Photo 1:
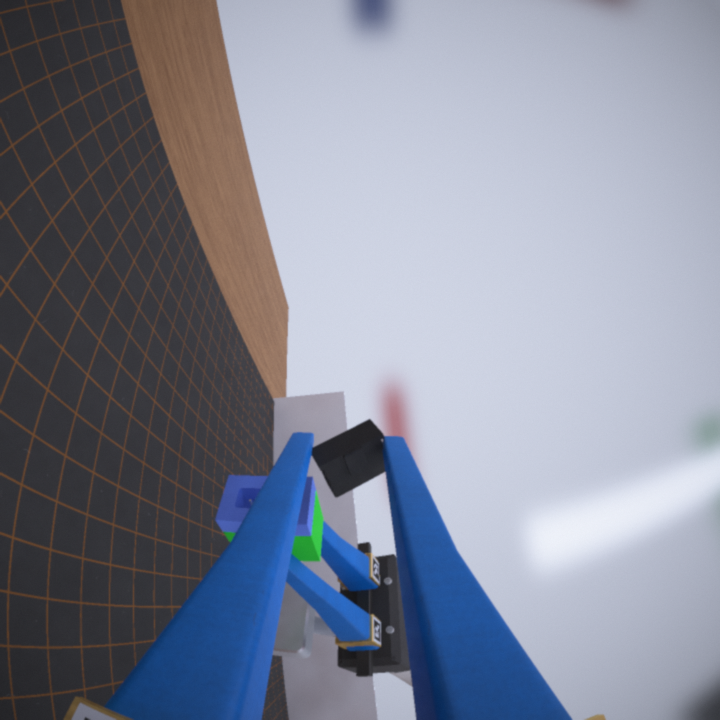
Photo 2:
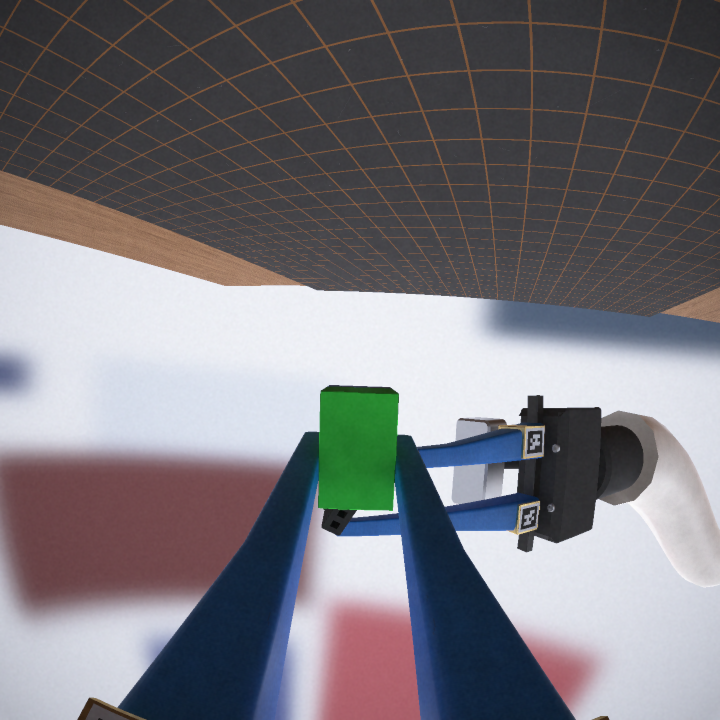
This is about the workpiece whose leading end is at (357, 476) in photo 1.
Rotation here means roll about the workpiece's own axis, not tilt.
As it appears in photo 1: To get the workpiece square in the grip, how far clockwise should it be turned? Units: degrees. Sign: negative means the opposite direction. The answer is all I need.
27.3

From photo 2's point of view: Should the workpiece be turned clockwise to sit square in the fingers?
No

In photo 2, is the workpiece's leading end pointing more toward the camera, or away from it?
Toward

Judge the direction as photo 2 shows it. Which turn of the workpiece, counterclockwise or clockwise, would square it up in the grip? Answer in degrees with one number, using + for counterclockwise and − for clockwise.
27.3
